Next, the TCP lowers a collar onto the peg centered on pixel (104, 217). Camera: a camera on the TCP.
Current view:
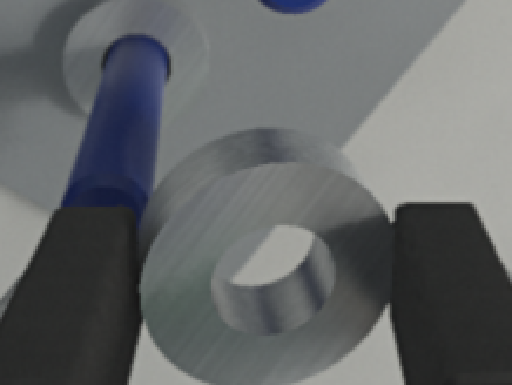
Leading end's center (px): [258, 236]
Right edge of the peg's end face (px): [140, 217]
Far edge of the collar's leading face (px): [251, 336]
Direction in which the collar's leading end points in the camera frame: [-0.21, -0.28, 0.94]
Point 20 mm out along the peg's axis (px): [79, 334]
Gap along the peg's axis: 8.1 mm
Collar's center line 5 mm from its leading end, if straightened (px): [262, 263]
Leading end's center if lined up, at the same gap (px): [95, 258]
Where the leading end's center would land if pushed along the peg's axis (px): [253, 197]

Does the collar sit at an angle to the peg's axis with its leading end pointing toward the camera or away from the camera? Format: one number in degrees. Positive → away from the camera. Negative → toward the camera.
1

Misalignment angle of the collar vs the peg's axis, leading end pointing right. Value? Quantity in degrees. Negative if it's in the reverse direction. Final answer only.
-7

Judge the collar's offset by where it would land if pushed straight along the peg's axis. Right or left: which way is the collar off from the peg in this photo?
It's off to the right.

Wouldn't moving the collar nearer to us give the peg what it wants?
No

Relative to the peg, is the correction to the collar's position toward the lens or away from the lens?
Away from the lens
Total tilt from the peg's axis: 7°
